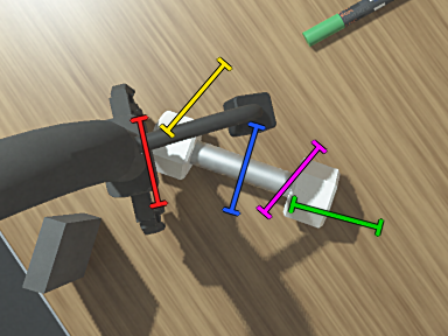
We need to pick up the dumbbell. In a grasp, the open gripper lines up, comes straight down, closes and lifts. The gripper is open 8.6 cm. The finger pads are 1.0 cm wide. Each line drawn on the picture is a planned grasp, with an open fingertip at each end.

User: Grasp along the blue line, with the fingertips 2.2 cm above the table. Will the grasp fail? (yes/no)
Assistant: no
